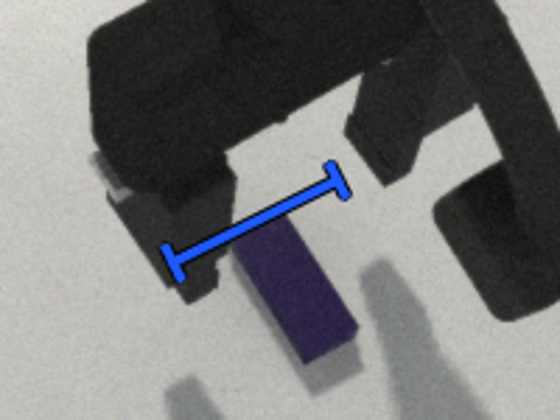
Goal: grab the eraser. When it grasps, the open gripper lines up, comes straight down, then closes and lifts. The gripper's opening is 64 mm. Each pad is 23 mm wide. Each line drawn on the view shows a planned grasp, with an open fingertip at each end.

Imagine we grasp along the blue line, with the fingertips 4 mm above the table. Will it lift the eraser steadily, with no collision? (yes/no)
yes
